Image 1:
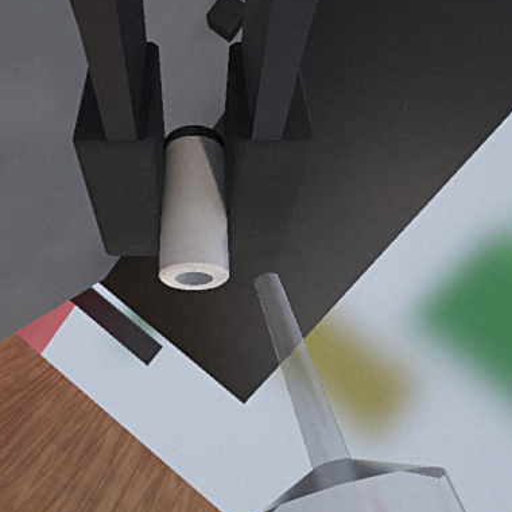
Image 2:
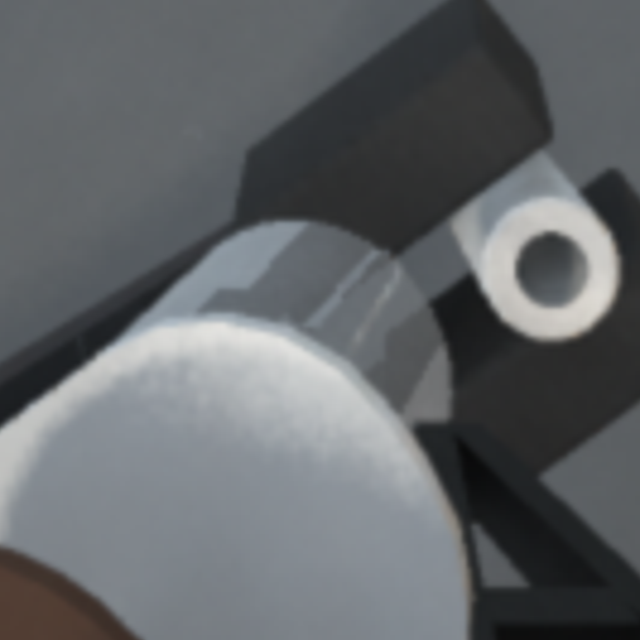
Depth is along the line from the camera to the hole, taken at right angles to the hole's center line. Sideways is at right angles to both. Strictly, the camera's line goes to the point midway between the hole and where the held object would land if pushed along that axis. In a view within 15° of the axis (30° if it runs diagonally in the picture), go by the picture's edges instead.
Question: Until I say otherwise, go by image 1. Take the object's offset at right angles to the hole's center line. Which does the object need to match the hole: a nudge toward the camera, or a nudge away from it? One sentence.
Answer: It needs a nudge away from the camera.
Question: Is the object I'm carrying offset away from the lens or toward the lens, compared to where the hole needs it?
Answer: It's offset toward the lens.
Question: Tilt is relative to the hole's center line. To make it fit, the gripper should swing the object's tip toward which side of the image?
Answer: Right
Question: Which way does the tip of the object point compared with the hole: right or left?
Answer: Left
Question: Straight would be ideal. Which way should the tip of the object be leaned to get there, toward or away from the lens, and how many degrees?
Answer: Toward the lens, 12.7°
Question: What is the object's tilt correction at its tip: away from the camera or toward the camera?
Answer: The tip needs 12.7° toward the camera.
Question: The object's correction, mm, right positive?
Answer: -10 mm
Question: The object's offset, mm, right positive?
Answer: 10 mm
